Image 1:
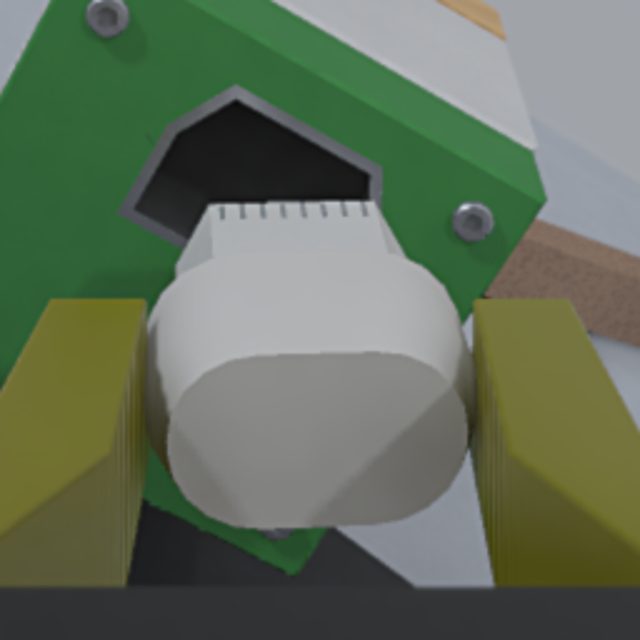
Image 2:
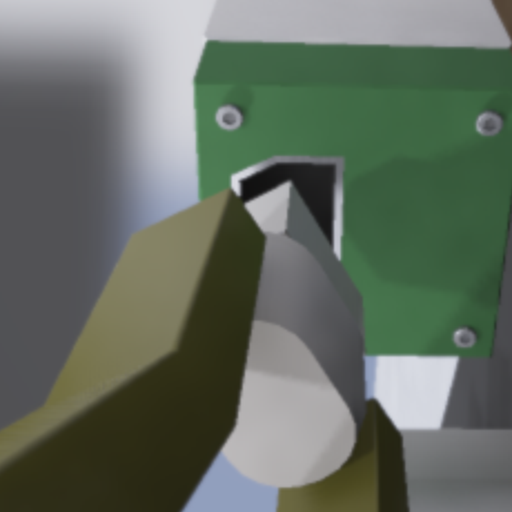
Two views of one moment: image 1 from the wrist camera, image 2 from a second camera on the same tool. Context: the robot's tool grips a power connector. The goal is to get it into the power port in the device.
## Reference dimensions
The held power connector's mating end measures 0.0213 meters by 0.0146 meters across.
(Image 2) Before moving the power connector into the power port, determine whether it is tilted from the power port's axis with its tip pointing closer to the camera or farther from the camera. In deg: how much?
Farther, 5 degrees
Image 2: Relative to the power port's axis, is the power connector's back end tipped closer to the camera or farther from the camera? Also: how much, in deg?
Closer, 5 degrees
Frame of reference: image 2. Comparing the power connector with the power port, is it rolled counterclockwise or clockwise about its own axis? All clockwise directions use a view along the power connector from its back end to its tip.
Counterclockwise
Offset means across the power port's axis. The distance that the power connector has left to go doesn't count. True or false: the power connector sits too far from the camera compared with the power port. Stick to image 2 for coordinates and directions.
False
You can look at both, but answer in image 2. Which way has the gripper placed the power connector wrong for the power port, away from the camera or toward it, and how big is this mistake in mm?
Toward the camera, 3.5 mm.
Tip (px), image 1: (292, 275)
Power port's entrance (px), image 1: (265, 199)
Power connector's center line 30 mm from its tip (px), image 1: (315, 423)
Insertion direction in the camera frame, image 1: [0.01, -0.42, 0.91]
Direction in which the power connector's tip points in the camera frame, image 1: [-0.07, -0.45, 0.89]
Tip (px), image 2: (283, 261)
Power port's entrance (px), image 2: (287, 222)
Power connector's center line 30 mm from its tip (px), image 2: (270, 390)
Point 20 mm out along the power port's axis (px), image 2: (281, 296)
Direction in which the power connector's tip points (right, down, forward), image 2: [-0.02, -0.38, 0.92]
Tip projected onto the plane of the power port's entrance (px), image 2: (288, 203)
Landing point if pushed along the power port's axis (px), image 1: (295, 217)
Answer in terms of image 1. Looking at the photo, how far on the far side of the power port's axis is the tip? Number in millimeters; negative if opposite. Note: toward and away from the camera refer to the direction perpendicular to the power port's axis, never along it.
1.7
